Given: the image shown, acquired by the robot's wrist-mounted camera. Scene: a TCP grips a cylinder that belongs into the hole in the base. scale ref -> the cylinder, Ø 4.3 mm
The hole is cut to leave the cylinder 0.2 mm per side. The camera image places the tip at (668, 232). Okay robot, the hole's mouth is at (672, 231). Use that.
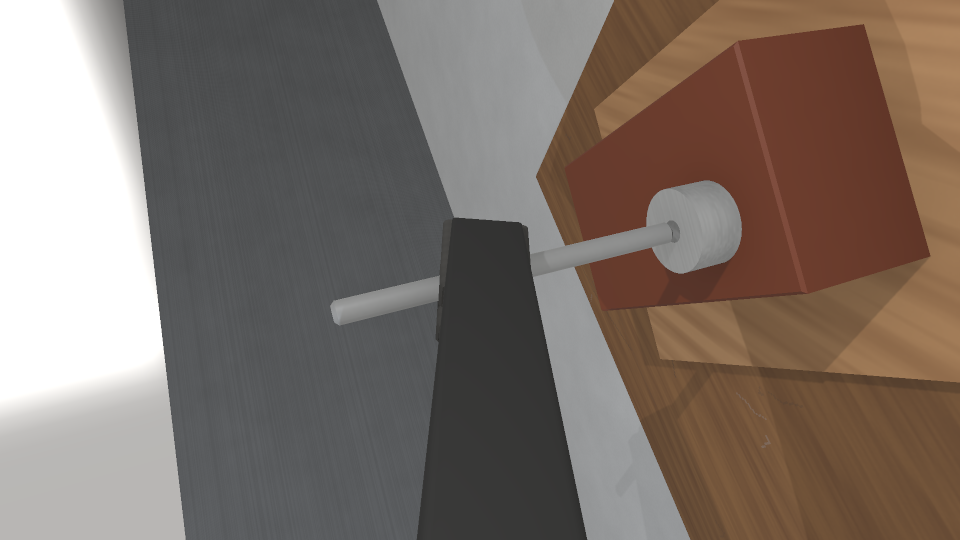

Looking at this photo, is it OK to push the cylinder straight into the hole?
Yes. It's lined up and straight, so slide it straight in.
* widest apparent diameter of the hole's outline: 23 px
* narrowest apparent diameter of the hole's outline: 14 px
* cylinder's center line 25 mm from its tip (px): (558, 259)
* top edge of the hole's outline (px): (669, 220)
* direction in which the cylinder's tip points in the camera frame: [0.93, -0.23, 0.27]
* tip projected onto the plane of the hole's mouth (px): (672, 231)
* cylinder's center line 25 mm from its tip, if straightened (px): (558, 259)
